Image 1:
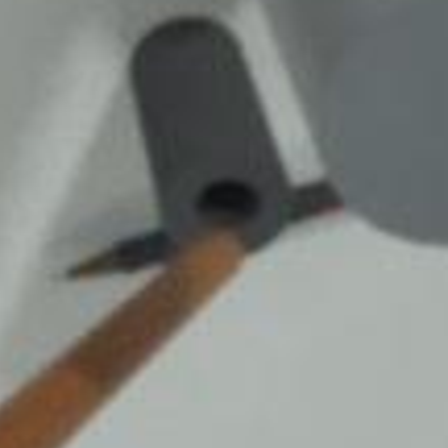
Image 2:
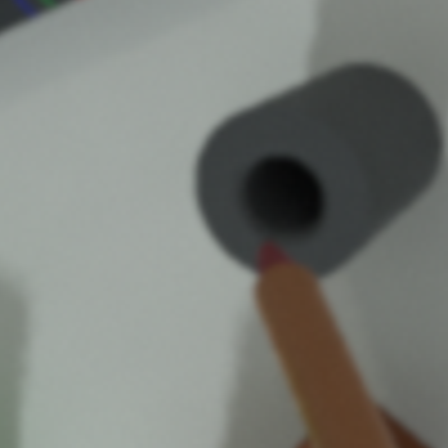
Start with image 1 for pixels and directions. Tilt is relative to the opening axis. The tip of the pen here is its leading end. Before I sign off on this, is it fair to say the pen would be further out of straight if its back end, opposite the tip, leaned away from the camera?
No
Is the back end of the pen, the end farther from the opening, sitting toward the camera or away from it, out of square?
Toward the camera
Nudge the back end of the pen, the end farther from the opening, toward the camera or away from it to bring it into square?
Away from it
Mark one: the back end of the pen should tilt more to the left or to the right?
right
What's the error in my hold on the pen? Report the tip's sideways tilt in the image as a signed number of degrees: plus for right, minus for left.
17.0°
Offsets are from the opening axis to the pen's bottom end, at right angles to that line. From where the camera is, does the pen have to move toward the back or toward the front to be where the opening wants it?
back
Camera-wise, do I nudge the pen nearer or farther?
farther
